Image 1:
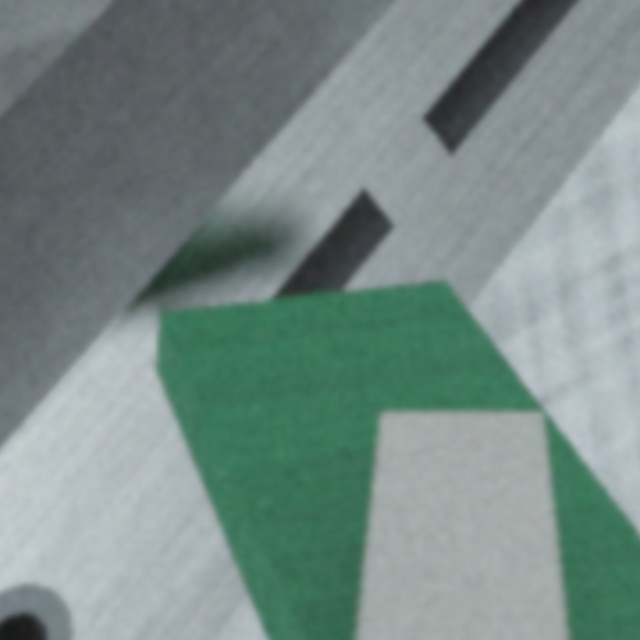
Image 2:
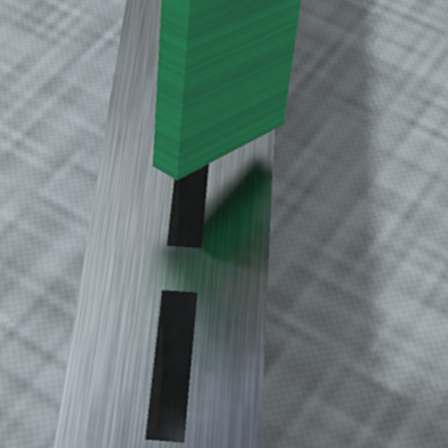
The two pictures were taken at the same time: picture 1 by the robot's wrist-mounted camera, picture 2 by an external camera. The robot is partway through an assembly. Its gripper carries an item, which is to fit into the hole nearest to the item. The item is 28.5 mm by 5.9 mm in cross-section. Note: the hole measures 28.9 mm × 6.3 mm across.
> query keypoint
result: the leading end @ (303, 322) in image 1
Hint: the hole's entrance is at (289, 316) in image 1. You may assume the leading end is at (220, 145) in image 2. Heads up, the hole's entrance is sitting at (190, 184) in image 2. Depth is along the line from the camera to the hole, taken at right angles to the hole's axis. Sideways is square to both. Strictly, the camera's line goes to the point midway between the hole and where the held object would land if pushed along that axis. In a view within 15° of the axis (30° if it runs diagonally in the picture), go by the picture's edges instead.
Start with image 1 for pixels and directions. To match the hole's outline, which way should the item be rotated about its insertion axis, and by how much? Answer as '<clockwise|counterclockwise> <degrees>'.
counterclockwise 40

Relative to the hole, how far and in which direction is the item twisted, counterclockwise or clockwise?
It's twisted 40° clockwise.

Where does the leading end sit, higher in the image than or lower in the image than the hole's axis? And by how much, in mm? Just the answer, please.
0.1 mm higher

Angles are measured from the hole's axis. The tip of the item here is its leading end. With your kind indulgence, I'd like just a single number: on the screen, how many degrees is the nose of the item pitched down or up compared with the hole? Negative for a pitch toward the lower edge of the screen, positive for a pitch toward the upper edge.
+16°

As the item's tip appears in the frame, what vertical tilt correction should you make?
Tip tilted down

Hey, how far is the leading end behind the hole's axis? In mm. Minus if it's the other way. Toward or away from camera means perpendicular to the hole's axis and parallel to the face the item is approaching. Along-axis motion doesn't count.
-5.3

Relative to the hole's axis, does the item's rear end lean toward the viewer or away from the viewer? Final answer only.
toward

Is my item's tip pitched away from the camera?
Yes.

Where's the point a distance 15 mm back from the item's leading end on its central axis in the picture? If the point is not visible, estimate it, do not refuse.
(353, 406)

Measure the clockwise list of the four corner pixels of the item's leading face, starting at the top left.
(158, 310), (444, 278), (440, 334), (154, 369)

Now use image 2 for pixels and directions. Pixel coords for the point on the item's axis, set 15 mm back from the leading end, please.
(227, 70)

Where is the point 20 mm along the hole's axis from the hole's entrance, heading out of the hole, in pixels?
(192, 110)

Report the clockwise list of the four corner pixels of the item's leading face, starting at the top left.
(152, 167), (259, 113), (283, 125), (176, 181)

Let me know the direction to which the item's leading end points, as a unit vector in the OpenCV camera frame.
[-0.04, 0.78, 0.63]

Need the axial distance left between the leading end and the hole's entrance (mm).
9.8

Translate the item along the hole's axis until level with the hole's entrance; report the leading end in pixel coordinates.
(218, 180)

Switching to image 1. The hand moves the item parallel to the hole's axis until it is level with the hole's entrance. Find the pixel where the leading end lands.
(251, 294)
